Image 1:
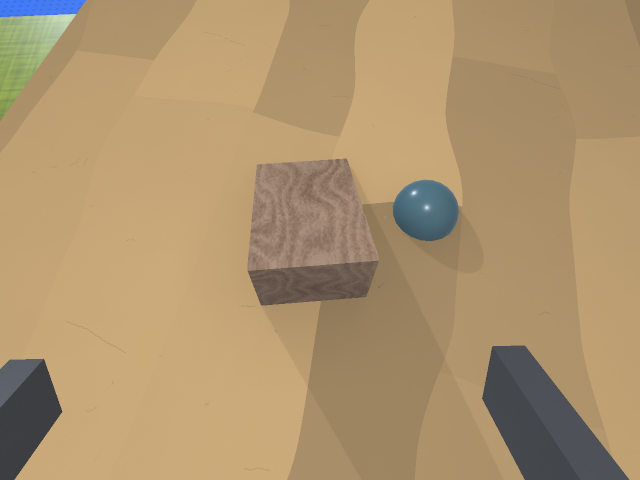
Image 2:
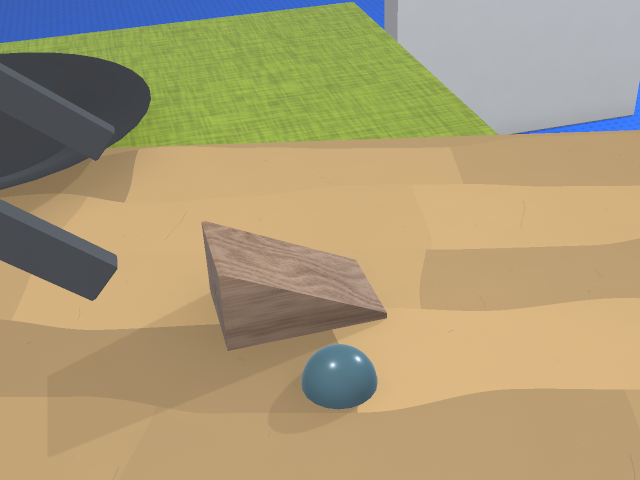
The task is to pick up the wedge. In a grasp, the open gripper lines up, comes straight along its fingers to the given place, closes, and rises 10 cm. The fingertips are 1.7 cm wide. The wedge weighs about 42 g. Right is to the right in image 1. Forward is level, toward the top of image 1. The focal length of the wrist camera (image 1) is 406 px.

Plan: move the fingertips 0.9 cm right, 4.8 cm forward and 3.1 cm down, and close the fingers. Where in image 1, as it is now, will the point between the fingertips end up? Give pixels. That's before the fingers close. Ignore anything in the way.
(312, 255)

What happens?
It's held firmly, and lifts cleanly.
